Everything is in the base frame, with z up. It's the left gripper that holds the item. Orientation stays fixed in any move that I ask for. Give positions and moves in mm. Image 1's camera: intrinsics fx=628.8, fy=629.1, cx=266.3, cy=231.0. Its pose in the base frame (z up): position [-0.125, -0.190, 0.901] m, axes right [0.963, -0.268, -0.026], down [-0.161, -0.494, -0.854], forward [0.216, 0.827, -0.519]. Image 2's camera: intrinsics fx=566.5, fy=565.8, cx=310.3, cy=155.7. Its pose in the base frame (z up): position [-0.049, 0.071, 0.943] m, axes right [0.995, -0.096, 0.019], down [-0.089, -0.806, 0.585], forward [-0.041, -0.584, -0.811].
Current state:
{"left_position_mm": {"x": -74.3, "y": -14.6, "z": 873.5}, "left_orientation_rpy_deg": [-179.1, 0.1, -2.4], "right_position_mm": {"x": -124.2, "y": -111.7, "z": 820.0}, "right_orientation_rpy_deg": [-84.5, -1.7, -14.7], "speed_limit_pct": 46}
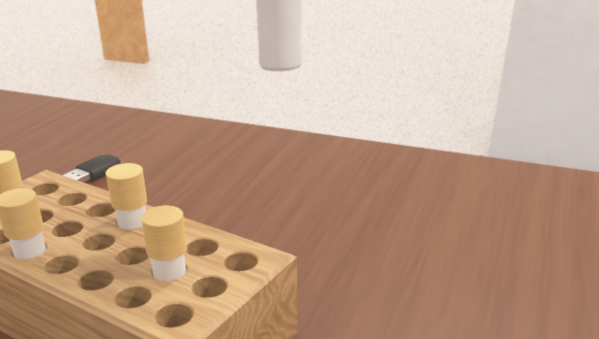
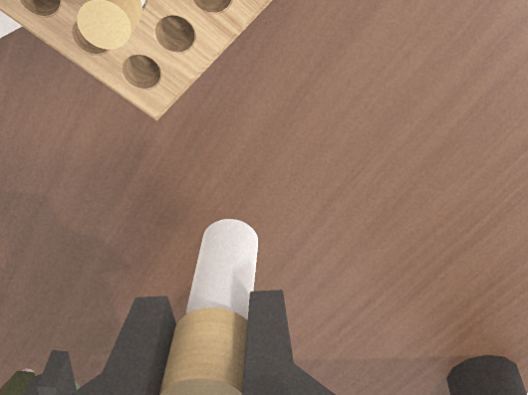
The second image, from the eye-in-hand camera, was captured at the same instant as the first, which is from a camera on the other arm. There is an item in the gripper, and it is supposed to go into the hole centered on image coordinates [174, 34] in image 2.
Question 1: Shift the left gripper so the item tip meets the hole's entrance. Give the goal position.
{"x": -98.5, "y": 1.2, "z": 790.1}

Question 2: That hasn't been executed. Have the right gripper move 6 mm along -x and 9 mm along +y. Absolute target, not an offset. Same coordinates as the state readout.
{"x": -130.2, "y": -102.7, "z": 820.0}
